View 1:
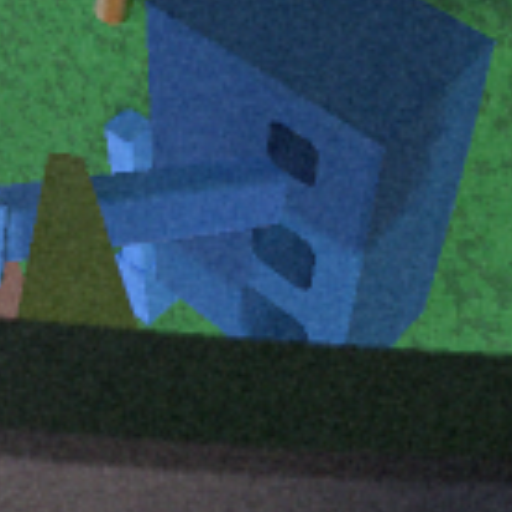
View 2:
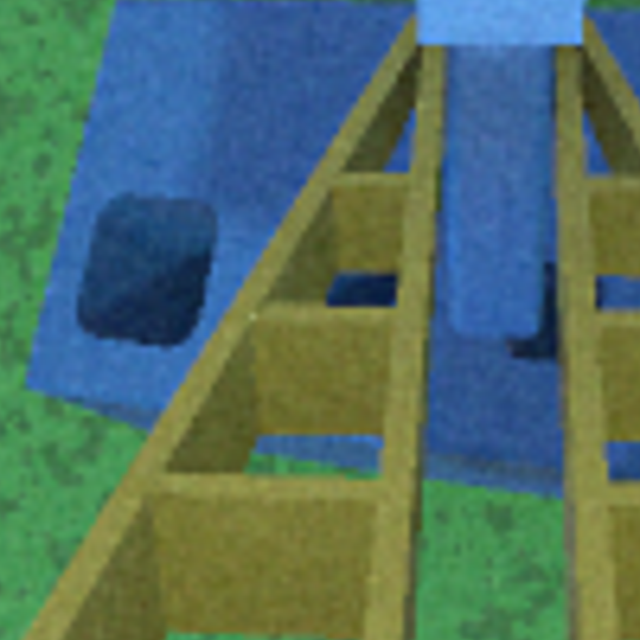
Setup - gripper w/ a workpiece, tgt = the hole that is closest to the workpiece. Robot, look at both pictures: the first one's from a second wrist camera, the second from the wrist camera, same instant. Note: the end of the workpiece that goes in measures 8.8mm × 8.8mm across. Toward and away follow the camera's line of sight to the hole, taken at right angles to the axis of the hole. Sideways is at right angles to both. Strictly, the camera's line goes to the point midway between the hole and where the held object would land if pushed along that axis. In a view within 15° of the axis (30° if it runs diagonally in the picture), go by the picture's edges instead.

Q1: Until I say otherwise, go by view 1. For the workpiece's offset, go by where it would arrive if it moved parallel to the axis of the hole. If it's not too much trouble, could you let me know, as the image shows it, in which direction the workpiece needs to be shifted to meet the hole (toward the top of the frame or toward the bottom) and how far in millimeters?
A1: Toward the top of the frame, 1.9 mm
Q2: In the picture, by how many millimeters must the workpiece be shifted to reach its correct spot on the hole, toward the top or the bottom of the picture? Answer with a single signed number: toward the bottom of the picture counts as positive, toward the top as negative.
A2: -1.9 mm
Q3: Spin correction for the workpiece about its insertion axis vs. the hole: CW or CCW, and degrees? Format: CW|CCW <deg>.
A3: CW 14
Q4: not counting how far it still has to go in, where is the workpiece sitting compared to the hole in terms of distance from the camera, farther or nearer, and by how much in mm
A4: farther, 3.5 mm
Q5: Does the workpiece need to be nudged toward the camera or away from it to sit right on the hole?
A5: Toward it
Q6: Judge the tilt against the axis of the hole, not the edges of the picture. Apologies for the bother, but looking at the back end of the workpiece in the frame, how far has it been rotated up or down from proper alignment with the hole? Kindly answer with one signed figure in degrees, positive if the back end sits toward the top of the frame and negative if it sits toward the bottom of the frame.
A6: +27°
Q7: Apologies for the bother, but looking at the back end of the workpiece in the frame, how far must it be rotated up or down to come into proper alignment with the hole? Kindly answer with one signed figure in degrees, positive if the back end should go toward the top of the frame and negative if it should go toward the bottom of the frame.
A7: -27°
